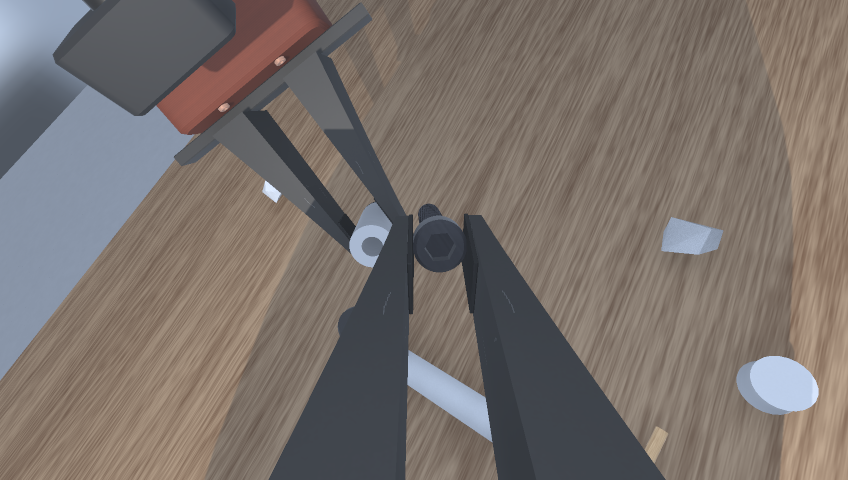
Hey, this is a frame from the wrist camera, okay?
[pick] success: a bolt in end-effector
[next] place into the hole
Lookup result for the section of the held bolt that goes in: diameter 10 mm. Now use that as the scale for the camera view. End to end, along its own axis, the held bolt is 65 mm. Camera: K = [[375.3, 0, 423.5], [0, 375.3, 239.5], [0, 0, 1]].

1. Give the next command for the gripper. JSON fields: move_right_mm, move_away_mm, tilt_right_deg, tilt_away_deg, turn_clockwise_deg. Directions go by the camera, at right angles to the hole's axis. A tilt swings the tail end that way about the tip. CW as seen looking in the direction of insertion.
{"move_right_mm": -24.2, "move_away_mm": 24.8, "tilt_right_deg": 0, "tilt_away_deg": 10, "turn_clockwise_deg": 0}

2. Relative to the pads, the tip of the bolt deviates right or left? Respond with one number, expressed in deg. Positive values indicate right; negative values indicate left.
-2
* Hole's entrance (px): (372, 246)
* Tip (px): (428, 214)
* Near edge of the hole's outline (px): (373, 236)
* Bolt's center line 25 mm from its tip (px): (432, 223)
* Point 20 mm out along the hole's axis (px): (367, 264)
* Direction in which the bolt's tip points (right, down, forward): [-0.04, -0.21, 0.98]
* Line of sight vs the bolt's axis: 9 degrees
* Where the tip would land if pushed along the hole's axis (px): (428, 206)
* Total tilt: 10 degrees
